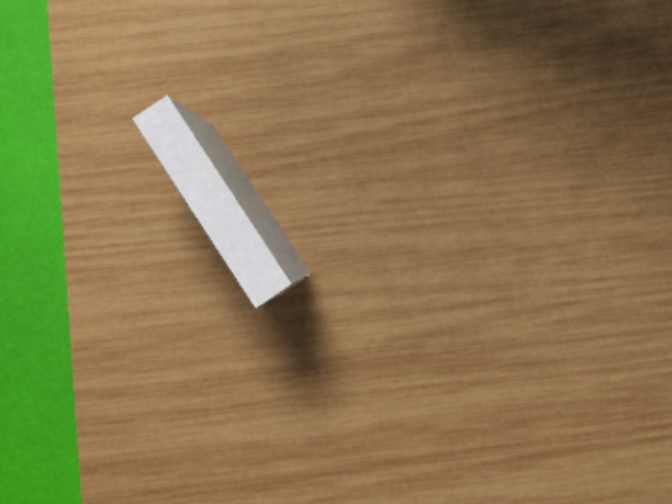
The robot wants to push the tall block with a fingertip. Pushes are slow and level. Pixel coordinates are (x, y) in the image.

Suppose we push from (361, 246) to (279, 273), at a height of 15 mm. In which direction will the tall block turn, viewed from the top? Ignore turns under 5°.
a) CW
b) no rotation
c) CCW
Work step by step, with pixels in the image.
In the image, it goes mostly left.
The center of mass is at (232, 204). Projected to the push's height, it's at (243, 207).
The push's line passes below the center of mass.
Pushing left, below the center of mass, turns it clockwise.
Answer: a
